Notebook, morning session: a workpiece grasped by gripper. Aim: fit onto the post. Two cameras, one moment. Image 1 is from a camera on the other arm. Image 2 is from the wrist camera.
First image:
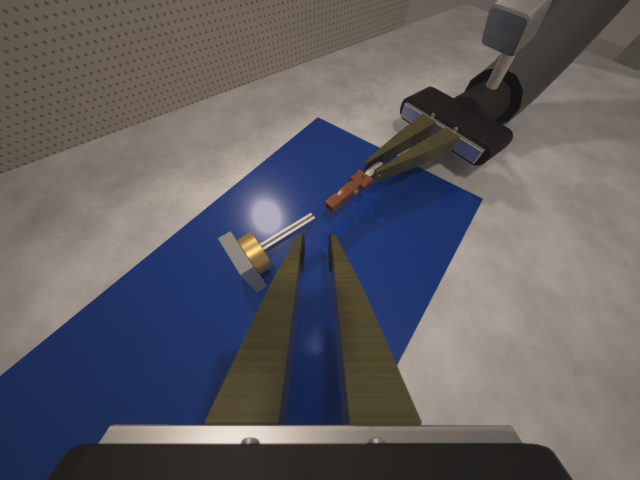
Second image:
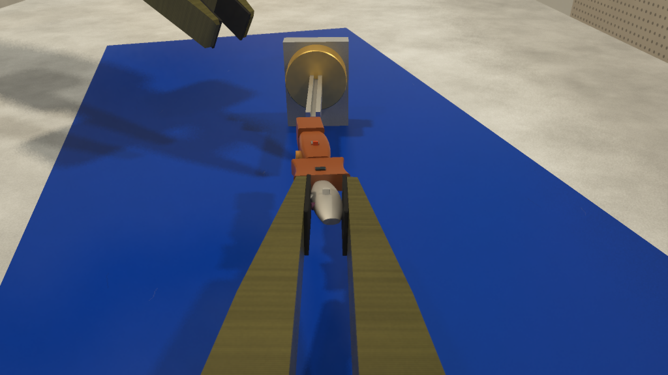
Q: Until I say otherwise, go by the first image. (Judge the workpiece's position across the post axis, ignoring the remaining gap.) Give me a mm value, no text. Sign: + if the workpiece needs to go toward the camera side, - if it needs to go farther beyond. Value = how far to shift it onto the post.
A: -3.3

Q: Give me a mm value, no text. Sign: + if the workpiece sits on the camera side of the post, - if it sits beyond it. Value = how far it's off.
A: 3.3

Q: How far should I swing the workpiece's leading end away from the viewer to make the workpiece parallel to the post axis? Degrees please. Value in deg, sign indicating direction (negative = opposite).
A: +1

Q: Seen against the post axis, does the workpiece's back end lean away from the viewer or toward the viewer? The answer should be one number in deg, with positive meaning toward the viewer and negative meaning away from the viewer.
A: -1

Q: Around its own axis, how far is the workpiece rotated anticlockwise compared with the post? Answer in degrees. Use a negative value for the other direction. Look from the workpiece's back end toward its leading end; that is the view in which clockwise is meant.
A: -2

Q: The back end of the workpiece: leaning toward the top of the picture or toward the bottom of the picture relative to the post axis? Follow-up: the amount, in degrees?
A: 8° up
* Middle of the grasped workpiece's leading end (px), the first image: [328, 207]
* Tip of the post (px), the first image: [313, 217]
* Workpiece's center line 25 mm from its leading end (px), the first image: [345, 193]
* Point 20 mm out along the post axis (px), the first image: [328, 207]
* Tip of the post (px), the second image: [313, 119]
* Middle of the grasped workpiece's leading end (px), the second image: [308, 128]
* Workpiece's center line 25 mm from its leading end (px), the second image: [313, 148]
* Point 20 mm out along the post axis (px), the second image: [311, 135]
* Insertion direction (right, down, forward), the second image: [-0.01, -0.51, 0.86]
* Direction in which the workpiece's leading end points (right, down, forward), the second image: [-0.13, -0.45, 0.88]
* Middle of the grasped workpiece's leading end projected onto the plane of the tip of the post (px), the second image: [309, 113]
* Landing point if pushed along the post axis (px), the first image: [314, 216]

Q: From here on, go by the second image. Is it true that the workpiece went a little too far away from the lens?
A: No
